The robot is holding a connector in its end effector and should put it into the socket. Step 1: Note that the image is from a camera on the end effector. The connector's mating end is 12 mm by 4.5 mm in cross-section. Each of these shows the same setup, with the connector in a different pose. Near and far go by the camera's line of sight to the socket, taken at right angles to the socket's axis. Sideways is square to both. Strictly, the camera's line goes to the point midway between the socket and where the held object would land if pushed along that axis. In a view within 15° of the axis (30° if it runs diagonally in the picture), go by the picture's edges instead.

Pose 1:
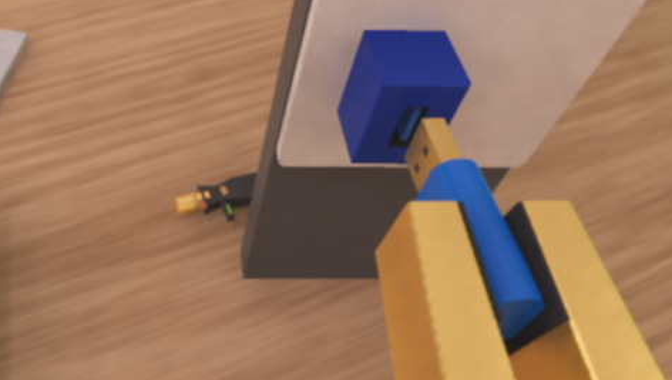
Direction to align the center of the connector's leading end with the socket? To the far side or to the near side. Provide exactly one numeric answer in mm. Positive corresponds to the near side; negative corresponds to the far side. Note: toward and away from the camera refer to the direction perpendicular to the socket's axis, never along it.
-1.2

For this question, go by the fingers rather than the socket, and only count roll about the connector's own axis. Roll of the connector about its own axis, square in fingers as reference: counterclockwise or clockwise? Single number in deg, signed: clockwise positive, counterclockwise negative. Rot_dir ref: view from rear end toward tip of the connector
0

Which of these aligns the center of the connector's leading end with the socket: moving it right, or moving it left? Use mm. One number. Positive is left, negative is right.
2.1

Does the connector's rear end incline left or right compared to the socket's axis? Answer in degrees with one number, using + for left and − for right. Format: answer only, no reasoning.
-1

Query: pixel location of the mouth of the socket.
[407, 127]

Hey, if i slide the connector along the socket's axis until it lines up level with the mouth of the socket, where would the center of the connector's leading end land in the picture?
[416, 121]

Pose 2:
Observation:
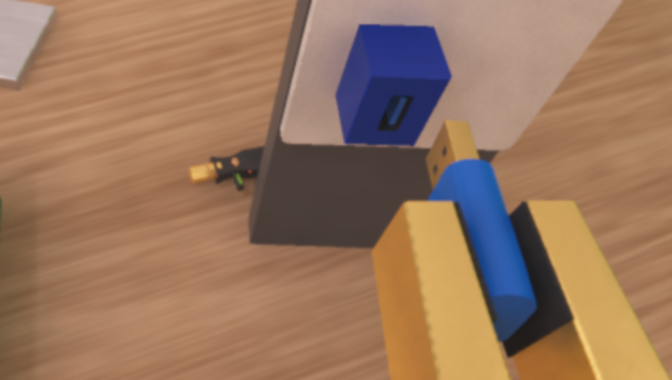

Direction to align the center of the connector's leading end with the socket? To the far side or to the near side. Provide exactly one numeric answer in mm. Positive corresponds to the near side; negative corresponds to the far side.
-7.7

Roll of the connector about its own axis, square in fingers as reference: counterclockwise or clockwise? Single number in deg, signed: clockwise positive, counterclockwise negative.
1

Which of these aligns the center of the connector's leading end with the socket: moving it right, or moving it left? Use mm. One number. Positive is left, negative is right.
8.4

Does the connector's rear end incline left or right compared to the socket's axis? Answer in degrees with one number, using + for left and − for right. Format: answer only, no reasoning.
2

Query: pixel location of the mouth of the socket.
[394, 113]

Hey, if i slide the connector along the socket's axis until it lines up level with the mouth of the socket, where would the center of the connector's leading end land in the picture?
[427, 82]

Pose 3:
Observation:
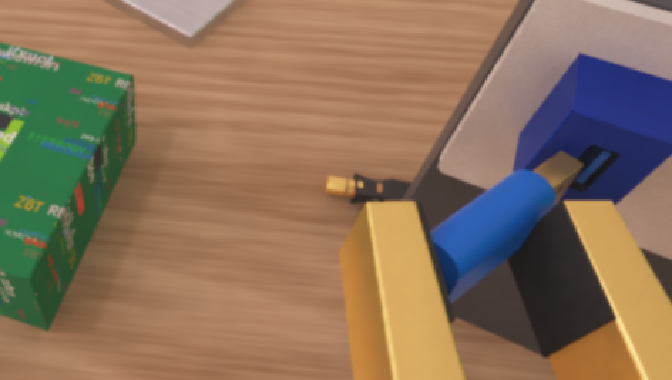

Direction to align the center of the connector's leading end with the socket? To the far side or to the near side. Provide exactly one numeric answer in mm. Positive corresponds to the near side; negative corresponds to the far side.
0.4

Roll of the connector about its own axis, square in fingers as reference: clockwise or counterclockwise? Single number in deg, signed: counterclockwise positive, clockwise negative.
1

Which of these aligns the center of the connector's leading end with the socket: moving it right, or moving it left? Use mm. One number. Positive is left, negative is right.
-4.3

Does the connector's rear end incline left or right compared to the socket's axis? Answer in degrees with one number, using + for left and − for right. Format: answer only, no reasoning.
24

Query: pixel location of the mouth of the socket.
[587, 169]

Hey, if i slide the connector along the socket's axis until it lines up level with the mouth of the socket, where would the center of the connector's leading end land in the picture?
[560, 167]

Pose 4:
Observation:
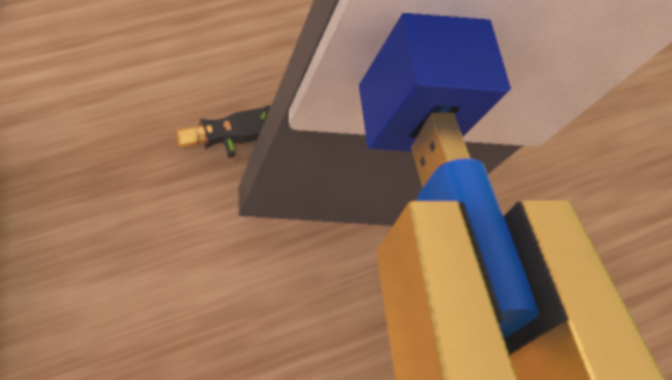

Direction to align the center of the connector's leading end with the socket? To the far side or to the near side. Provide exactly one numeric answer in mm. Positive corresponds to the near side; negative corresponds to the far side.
1.4

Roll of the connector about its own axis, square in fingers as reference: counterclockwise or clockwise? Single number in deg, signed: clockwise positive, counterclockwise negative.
0

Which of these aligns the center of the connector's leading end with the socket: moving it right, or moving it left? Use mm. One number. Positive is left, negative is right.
-0.7

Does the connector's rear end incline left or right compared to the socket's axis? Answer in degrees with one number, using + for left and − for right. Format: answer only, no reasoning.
-5

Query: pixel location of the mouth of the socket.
[433, 122]

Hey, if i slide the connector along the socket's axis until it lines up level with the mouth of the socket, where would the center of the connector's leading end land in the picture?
[430, 126]

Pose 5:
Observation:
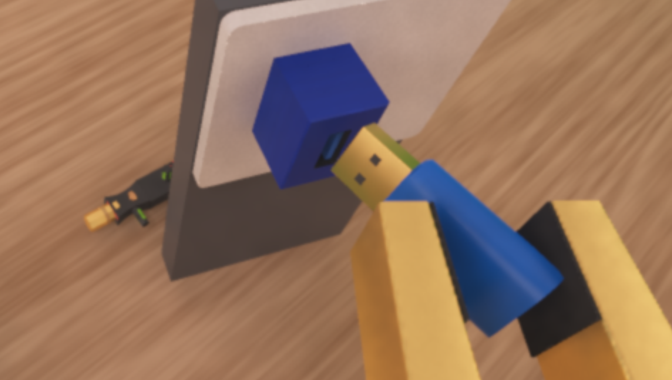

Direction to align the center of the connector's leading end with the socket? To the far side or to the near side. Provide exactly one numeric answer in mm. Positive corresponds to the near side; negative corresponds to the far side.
-5.2

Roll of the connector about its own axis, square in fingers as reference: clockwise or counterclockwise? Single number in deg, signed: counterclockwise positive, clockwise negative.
-25

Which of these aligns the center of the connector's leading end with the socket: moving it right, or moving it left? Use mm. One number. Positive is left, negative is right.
3.6

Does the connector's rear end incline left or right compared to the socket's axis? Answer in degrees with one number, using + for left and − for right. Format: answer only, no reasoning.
-16

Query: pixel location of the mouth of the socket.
[332, 149]

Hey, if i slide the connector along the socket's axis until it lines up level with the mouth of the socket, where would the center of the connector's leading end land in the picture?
[342, 131]

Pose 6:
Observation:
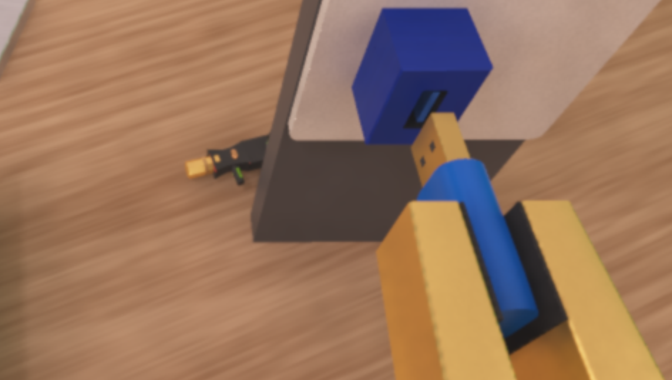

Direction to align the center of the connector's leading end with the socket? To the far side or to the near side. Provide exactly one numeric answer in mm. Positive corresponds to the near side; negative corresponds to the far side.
0.0

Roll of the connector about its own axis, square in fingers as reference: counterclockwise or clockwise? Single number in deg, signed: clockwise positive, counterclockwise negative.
0

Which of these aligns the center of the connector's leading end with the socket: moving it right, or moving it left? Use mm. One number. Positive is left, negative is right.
0.0

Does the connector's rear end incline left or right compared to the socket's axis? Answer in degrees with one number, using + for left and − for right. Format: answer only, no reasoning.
0

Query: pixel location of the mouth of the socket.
[424, 110]

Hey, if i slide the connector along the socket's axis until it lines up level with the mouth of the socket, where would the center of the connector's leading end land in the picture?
[424, 110]

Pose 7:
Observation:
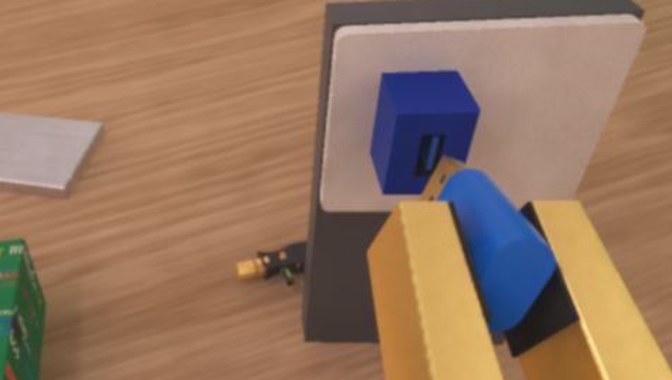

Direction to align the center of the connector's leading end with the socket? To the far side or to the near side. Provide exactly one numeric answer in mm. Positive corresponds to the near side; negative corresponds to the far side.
-3.1

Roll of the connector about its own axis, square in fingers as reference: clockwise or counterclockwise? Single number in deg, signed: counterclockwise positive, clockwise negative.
-19

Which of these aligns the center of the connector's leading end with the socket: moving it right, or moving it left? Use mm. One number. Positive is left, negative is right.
-0.2

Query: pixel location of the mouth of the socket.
[429, 156]

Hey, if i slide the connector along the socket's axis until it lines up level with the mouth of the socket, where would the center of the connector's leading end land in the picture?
[424, 147]

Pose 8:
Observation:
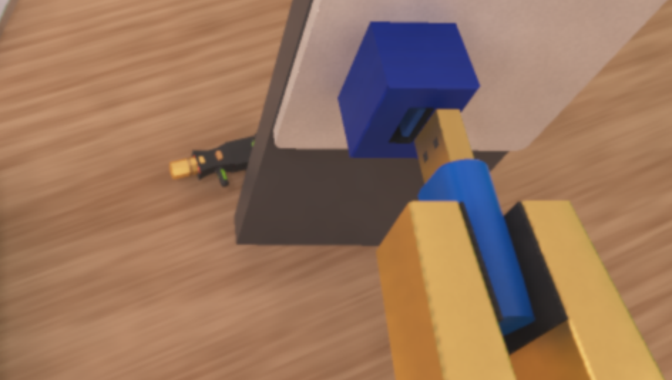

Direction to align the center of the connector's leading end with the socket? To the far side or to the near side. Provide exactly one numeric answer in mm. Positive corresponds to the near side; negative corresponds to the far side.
-0.6

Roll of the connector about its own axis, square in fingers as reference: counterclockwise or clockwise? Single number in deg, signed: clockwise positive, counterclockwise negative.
0

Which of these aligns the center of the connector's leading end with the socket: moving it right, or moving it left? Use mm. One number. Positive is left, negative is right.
4.5

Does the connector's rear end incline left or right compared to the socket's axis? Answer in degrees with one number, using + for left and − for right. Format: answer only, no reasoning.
2

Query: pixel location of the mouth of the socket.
[410, 126]

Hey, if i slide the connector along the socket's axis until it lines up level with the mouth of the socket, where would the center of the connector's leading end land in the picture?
[433, 118]
